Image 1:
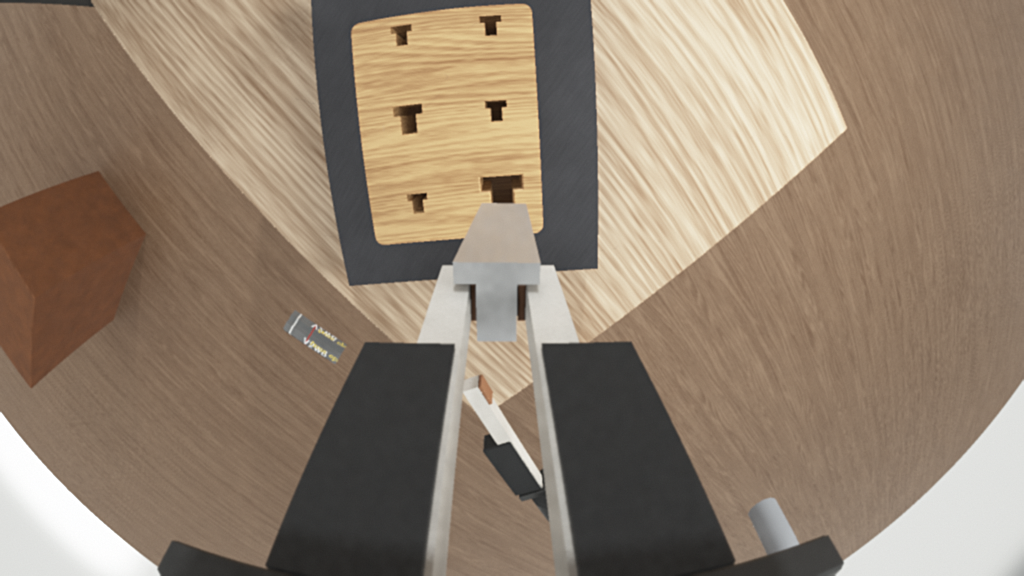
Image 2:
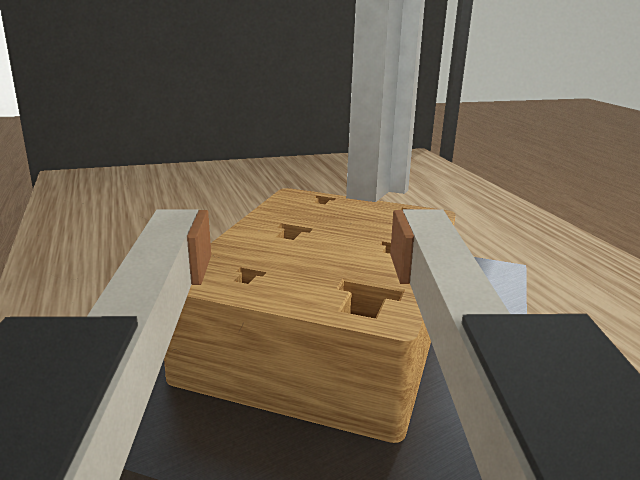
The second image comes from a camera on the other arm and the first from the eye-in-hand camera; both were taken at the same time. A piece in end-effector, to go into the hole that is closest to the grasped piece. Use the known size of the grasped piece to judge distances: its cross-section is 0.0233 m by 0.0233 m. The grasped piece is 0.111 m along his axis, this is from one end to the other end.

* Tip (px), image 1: [503, 225]
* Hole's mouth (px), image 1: [502, 196]
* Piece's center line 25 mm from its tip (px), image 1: [502, 235]
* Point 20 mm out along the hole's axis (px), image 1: [502, 203]
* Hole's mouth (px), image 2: [365, 298]
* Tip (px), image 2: [370, 193]
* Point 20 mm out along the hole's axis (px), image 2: [368, 255]
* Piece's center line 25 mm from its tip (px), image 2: [374, 126]
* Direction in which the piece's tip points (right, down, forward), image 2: [-0.03, 0.95, 0.32]
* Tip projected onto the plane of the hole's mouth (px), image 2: [362, 304]
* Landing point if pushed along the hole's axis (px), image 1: [502, 204]
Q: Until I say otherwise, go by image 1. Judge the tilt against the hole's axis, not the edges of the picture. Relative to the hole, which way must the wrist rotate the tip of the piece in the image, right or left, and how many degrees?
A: Left, 1.7 degrees
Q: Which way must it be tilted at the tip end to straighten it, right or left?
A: left
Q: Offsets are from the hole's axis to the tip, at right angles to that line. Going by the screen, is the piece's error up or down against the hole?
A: The error is down on the screen.
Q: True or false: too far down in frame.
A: True
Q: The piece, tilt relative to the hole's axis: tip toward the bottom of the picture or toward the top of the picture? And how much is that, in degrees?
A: Down, 4.5 degrees
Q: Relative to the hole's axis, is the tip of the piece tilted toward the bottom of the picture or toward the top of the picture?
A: Down
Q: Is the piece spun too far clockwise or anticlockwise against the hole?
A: clockwise
